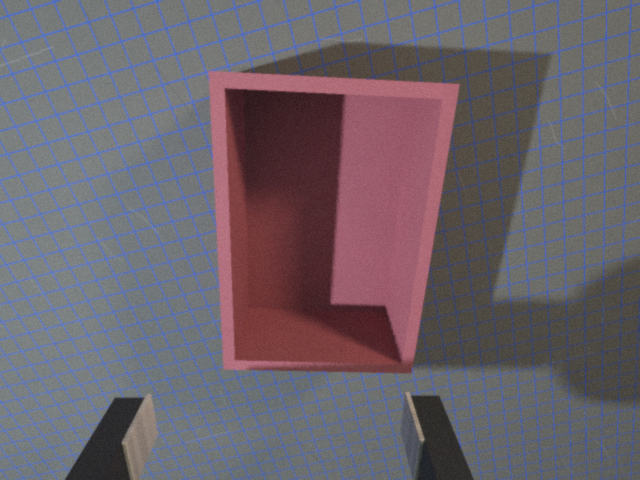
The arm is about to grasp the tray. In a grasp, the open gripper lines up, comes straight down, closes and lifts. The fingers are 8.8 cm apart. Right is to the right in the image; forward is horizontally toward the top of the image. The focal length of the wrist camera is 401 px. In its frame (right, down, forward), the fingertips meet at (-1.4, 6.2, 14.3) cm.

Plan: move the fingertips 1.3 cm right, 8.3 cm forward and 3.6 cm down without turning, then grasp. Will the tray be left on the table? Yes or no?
No

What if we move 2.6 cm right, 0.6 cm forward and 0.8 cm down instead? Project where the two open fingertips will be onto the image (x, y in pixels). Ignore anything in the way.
(231, 383) and (467, 381)

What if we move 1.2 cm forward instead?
(149, 387) and (404, 386)

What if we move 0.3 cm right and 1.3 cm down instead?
(175, 388) and (403, 386)

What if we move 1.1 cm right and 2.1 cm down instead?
(201, 373) and (418, 371)
